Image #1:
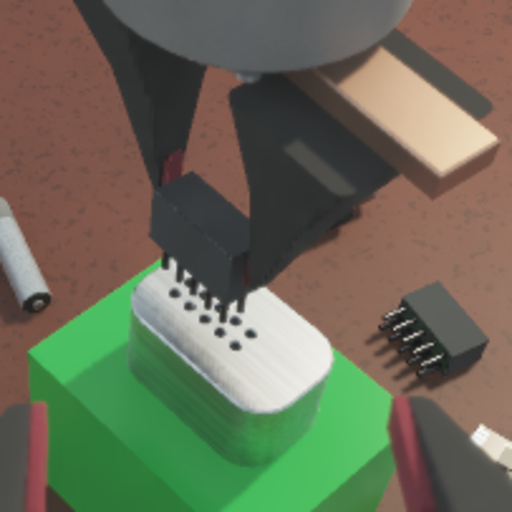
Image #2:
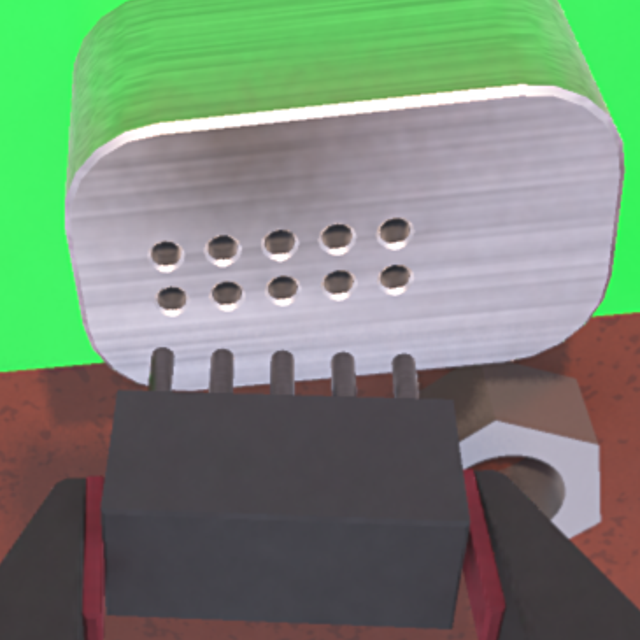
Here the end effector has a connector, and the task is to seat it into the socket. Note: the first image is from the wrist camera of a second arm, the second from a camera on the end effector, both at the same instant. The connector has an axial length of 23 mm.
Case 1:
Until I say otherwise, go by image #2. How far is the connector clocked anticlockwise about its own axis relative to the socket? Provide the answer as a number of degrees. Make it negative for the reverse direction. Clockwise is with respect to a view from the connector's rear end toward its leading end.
-5
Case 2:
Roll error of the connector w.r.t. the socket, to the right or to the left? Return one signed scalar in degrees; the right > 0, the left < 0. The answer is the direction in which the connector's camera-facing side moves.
5
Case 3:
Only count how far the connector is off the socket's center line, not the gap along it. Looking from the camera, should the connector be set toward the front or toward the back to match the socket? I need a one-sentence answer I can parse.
It should be set toward the front.
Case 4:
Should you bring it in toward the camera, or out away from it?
In toward the camera
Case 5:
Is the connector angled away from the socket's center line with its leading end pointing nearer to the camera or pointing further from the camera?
further
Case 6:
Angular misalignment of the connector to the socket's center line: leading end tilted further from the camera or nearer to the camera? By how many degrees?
4° further
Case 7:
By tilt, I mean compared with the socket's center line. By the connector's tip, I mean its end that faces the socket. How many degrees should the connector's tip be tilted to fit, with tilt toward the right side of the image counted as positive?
-4°
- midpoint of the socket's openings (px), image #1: (212, 313)
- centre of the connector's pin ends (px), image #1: (202, 288)
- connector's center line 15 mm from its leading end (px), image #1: (208, 240)
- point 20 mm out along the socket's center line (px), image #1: (221, 258)
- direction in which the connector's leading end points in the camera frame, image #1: [-0.02, 0.64, 0.77]
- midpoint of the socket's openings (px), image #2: (281, 267)
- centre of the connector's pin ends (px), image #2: (281, 383)
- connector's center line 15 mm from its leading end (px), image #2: (280, 499)
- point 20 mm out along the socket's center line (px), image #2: (299, 416)
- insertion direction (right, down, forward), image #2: [0.00, -0.68, 0.73]
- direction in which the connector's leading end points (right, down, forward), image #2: [0.08, -0.64, 0.76]
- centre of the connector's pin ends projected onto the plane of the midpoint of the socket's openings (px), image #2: (272, 302)
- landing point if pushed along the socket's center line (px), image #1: (197, 319)
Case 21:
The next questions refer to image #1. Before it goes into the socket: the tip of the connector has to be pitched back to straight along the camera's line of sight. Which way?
Away from the lens
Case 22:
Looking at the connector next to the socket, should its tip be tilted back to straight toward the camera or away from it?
Its tip should be tilted back away from the camera.
